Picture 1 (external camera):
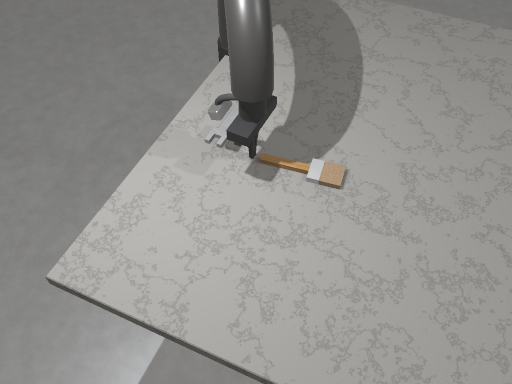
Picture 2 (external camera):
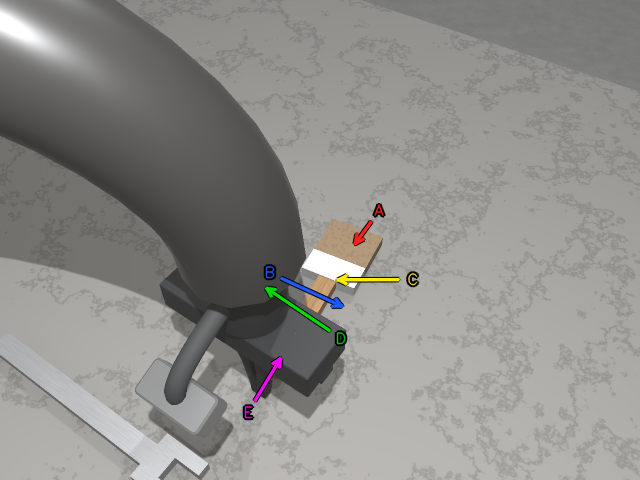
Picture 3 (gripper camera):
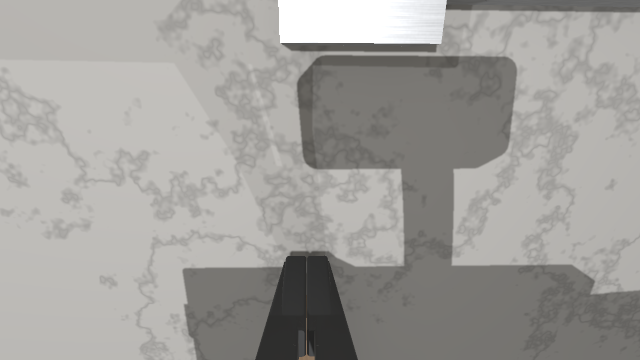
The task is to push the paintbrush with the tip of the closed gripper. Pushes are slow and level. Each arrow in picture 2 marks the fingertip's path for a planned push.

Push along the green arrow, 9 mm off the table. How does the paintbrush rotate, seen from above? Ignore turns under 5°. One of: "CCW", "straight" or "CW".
CW
